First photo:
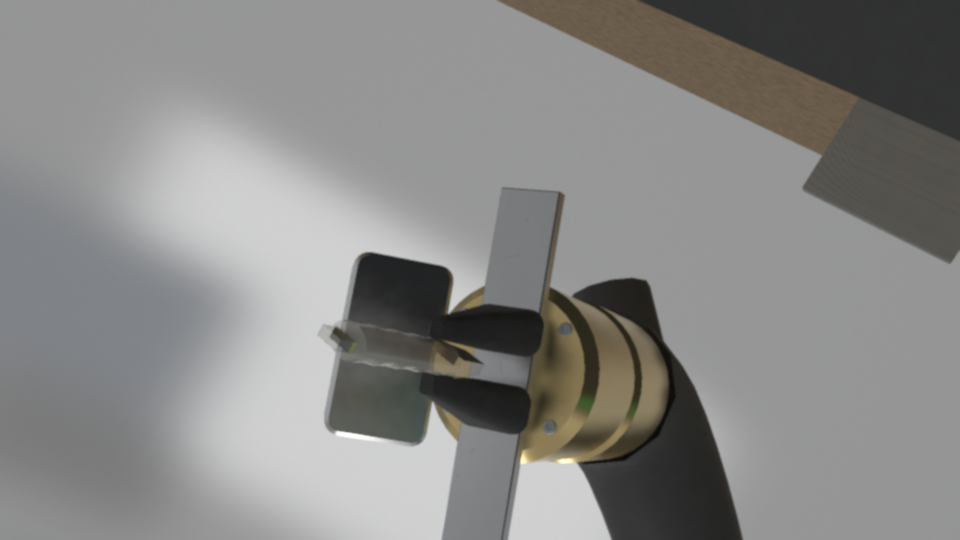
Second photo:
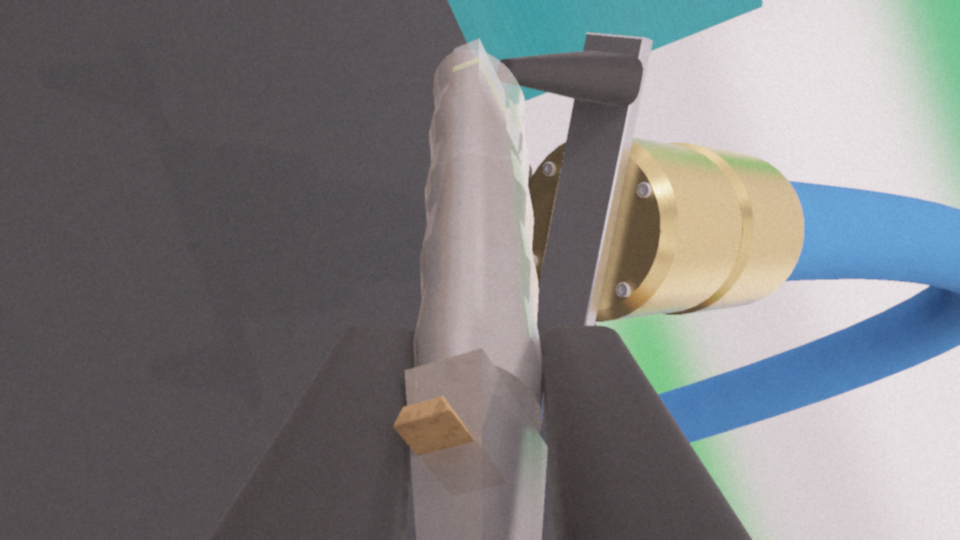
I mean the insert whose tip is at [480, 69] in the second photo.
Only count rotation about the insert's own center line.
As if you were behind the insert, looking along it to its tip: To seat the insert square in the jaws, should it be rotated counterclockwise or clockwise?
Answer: clockwise
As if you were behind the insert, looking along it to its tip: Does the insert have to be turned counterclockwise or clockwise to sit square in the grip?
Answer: clockwise
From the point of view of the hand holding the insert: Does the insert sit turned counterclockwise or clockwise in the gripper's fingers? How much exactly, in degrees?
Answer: 24 deg counterclockwise
